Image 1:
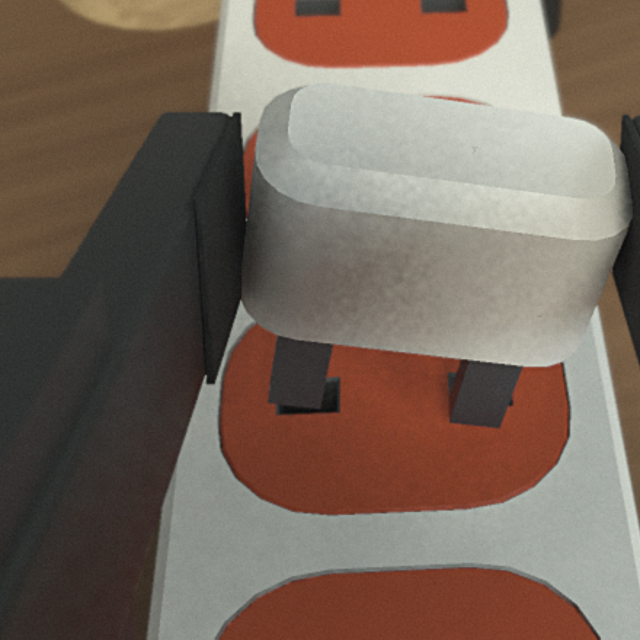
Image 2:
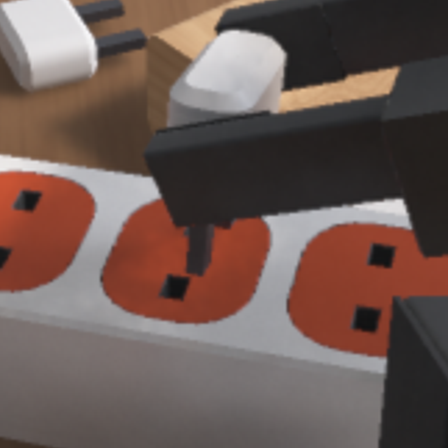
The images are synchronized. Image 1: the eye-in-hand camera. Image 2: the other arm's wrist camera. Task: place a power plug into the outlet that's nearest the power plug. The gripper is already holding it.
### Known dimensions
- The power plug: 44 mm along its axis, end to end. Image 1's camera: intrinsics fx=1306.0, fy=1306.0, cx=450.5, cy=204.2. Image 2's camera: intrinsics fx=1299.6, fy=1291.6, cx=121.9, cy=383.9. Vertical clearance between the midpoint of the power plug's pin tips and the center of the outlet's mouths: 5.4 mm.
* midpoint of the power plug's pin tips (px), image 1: (384, 404)
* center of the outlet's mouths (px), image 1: (394, 392)
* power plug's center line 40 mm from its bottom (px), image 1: (446, 171)
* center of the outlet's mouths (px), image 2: (187, 256)
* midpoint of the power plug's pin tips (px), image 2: (212, 245)
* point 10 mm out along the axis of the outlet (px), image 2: (187, 222)
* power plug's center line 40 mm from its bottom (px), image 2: (229, 80)
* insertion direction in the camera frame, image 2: [0.04, 0.69, 0.72]
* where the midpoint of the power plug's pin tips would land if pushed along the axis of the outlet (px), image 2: (211, 263)
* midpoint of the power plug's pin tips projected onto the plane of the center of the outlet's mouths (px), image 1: (385, 431)

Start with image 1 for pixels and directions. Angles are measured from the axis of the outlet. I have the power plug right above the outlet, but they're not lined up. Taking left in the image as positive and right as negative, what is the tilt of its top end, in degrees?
-10°

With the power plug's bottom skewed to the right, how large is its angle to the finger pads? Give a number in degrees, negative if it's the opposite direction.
-10

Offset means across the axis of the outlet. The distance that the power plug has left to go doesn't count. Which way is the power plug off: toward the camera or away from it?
Toward the camera, 6.1 mm.

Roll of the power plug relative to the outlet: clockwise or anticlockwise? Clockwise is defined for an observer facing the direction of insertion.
clockwise

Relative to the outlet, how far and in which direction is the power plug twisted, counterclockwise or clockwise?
It's twisted 3° clockwise.

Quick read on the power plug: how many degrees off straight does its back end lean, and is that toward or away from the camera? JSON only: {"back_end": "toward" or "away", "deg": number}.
{"back_end": "toward", "deg": 2}

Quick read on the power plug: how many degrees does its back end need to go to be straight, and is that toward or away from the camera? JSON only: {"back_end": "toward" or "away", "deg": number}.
{"back_end": "away", "deg": 2}

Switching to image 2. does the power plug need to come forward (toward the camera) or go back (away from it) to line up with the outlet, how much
back, 2.7 mm

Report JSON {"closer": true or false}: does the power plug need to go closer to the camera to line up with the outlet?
{"closer": false}
